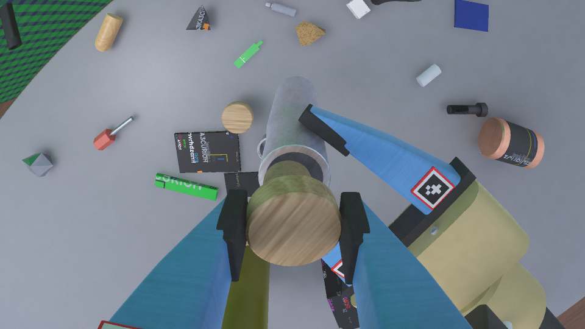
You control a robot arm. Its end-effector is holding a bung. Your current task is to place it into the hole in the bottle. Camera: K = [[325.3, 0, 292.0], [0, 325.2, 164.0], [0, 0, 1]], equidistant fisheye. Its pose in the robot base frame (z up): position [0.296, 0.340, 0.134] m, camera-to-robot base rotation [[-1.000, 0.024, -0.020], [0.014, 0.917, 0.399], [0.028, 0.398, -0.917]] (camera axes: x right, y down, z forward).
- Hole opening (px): (294, 178)
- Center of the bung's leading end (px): (287, 181)
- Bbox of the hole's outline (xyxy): [265, 152, 323, 202]
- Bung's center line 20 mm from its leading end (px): (291, 209)
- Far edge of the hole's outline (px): (293, 202)
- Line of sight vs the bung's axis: 33 deg
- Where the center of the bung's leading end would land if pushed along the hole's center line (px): (287, 179)
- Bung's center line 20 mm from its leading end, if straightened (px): (285, 207)

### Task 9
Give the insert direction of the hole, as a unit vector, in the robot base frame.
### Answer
[-0.04, -0.04, -1.00]

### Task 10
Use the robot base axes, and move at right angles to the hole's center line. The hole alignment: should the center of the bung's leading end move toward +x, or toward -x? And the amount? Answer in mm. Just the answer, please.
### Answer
3 mm -x

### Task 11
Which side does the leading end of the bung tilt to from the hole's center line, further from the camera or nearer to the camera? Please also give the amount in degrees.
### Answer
3 deg nearer

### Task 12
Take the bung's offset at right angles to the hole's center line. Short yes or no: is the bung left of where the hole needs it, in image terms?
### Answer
Yes

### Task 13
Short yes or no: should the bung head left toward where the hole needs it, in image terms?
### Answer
No

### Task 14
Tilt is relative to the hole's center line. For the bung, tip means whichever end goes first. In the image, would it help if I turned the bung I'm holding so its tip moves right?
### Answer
Yes

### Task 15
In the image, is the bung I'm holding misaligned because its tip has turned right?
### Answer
No

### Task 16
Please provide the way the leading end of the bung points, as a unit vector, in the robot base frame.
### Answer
[0.06, -0.11, -0.99]
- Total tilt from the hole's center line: 7 deg
